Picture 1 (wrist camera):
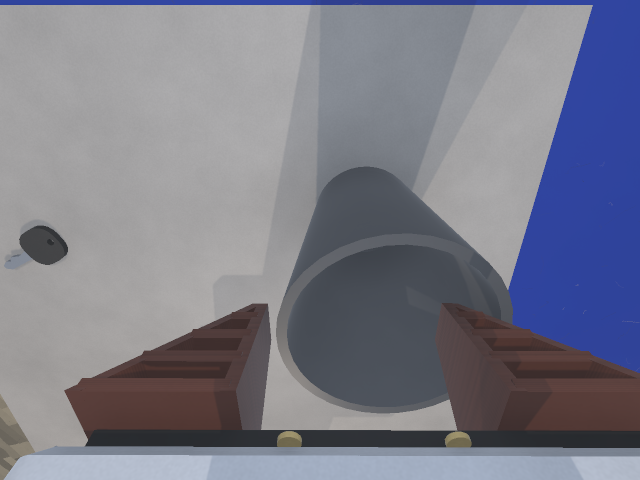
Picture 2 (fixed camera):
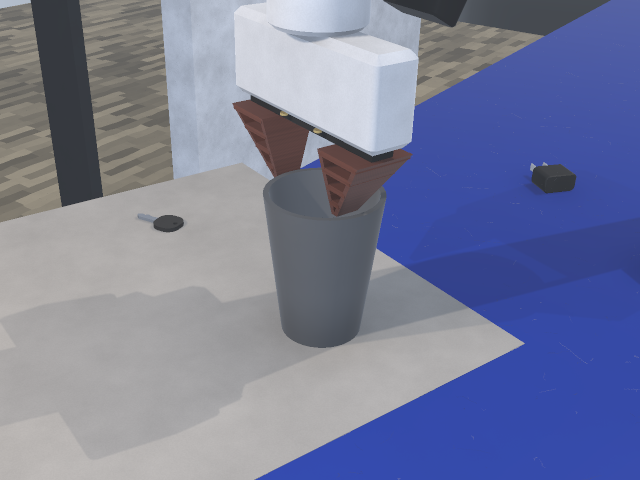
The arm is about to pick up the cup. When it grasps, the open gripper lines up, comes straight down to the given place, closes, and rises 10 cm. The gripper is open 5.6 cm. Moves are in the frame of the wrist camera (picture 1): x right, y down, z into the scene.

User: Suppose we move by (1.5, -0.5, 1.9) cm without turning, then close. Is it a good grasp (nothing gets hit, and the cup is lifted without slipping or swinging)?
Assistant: No.

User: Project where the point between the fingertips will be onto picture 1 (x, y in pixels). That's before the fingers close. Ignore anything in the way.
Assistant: (387, 297)

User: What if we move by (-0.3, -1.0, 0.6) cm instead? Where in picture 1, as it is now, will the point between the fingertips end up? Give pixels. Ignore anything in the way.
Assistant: (343, 289)

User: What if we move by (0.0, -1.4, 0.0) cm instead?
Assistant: (353, 279)

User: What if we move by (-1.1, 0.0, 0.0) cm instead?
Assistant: (321, 322)

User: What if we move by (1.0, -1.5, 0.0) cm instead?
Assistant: (383, 277)
